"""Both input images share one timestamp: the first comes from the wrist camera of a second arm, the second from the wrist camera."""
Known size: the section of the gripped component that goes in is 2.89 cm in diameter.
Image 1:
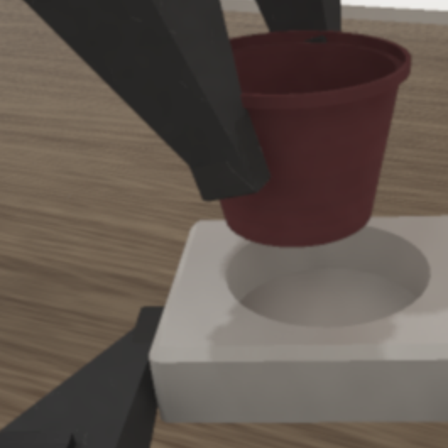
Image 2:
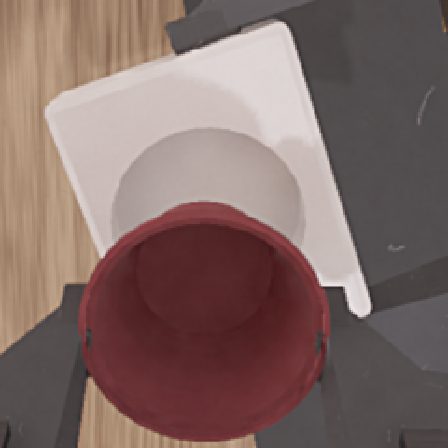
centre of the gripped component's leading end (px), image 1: (298, 212)
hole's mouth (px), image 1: (327, 269)
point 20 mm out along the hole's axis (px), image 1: (325, 177)
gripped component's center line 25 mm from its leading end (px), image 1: (292, 86)
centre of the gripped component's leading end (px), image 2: (203, 270)
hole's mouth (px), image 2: (207, 224)
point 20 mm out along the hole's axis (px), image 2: (207, 255)
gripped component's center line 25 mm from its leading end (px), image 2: (203, 320)
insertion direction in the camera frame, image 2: [0.06, -0.32, 0.95]
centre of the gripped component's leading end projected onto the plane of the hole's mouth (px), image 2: (203, 251)
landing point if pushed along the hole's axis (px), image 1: (300, 262)
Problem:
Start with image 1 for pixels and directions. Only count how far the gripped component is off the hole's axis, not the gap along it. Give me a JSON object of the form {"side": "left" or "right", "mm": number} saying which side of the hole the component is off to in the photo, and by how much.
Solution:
{"side": "left", "mm": 5.5}
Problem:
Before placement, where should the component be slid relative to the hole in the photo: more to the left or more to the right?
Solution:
It should be slid more to the right.
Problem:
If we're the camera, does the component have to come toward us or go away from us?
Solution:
toward us
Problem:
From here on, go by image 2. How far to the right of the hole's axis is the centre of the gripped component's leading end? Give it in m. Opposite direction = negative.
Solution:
-0.0007
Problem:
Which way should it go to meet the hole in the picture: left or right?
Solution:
Right
